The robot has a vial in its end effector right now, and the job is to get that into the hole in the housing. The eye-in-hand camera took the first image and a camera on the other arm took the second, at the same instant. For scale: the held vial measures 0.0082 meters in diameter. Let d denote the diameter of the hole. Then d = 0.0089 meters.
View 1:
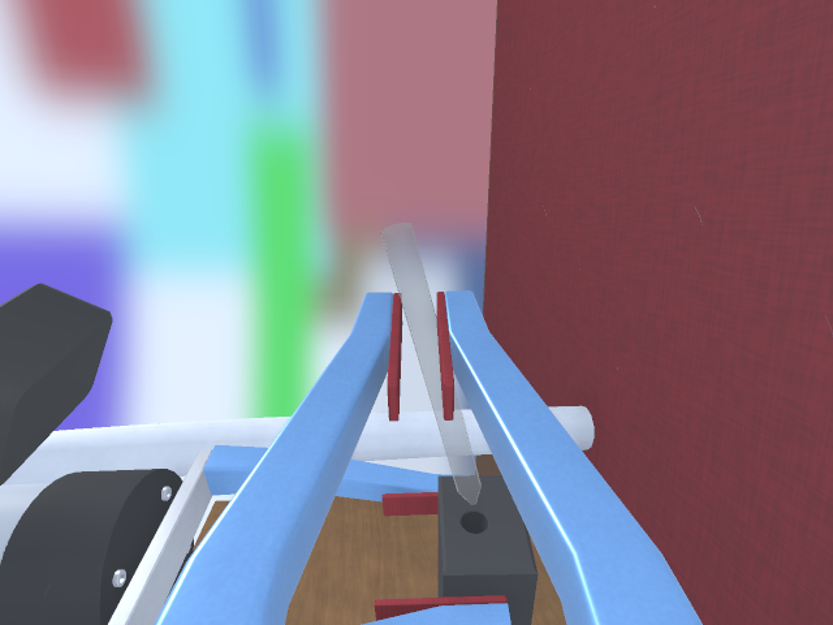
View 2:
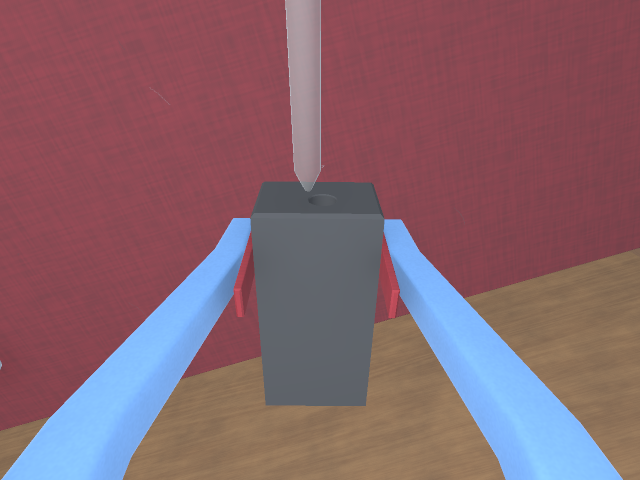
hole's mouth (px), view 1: (474, 521)
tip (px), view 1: (473, 502)
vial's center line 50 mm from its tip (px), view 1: (439, 382)
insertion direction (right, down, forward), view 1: [0.02, 0.89, 0.46]
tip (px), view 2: (308, 189)
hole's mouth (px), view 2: (322, 199)
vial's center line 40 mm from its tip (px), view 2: (304, 57)
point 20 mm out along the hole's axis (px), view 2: (323, 137)
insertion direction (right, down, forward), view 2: [-0.01, 0.87, 0.49]
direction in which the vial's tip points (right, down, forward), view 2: [0.00, 0.74, 0.68]
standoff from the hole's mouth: 3.5 mm
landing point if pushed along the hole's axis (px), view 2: (308, 199)
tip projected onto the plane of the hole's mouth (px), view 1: (473, 510)
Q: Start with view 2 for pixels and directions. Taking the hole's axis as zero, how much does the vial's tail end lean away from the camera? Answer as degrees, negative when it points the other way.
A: -13
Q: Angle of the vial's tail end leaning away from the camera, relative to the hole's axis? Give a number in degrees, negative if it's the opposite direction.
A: -13
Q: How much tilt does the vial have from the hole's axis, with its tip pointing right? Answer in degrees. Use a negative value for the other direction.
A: 1
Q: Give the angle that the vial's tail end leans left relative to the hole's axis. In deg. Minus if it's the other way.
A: 1
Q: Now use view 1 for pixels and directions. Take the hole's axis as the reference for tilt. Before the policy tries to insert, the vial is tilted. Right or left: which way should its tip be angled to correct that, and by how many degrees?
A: Left, 13 degrees
